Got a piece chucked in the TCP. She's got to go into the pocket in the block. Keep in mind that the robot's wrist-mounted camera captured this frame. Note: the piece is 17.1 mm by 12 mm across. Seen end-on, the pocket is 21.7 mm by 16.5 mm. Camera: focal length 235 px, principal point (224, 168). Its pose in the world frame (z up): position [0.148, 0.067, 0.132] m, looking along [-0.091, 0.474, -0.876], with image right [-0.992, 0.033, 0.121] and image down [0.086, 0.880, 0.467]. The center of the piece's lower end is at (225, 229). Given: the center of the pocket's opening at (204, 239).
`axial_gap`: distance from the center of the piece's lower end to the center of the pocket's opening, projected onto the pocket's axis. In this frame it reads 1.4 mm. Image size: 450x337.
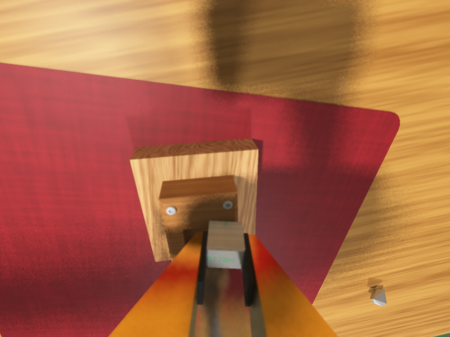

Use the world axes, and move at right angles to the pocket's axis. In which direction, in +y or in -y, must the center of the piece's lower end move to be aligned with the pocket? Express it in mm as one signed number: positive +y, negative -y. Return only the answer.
6
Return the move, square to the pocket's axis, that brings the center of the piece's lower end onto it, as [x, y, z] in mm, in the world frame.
[11.4, 6.3, 0.0]
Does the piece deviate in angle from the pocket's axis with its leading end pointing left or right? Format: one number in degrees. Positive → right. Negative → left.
7
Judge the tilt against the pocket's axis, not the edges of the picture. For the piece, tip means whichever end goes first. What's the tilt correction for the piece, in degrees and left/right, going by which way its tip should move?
7° left
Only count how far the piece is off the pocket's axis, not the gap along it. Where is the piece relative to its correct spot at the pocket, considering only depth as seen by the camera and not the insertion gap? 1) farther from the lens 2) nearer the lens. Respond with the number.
2
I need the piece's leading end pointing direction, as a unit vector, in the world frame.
[-0.12, 0.05, -0.99]
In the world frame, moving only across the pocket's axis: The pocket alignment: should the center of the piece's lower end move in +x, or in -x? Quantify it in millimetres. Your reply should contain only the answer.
+x, 11 mm
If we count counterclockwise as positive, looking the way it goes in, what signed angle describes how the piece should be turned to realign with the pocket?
5°
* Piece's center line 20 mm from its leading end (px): (225, 258)
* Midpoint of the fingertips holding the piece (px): (224, 242)
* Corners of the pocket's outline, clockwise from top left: (182, 229), (223, 225), (224, 247), (186, 252)
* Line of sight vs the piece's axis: 40 deg
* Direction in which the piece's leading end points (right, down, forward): [0.00, -0.43, 0.90]
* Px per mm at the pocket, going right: 1.8
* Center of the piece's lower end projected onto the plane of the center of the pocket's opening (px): (224, 228)
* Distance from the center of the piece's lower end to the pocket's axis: 13 mm
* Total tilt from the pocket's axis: 8 deg
